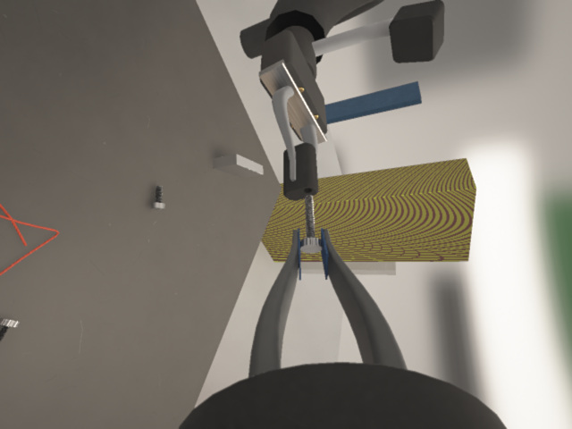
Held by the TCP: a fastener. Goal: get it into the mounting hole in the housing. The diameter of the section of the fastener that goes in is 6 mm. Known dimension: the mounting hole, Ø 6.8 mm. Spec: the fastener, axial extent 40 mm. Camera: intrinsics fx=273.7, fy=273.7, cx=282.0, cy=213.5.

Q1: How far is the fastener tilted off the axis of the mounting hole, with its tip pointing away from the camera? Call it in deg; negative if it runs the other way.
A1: +2.4
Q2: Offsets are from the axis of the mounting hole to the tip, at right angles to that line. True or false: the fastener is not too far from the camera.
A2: True
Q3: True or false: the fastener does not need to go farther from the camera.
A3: False
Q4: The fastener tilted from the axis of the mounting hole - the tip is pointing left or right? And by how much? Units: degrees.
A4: Right, 0.3°
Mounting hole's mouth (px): (307, 190)
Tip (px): (308, 197)
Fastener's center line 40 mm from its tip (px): (311, 248)
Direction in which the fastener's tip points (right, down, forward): [0.01, -0.86, 0.51]
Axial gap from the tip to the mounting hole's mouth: 10.1 mm
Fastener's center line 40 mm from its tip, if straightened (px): (311, 249)
